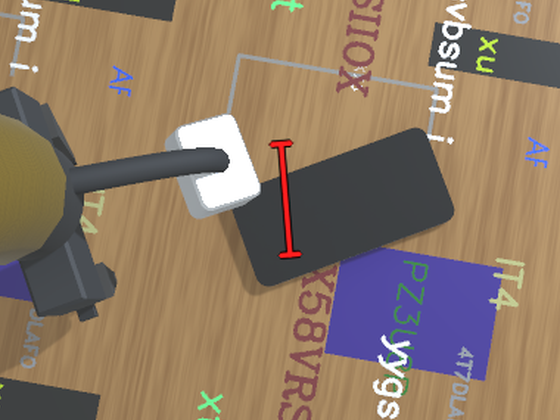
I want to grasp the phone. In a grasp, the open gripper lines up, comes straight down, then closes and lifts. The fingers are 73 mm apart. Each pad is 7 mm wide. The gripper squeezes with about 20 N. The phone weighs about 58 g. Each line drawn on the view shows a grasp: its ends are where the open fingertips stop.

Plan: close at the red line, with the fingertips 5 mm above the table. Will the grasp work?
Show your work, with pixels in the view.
Open fingertips: (281, 143) and (290, 254)
Way in: a finger hits the phone at (294, 254).
Answer: No
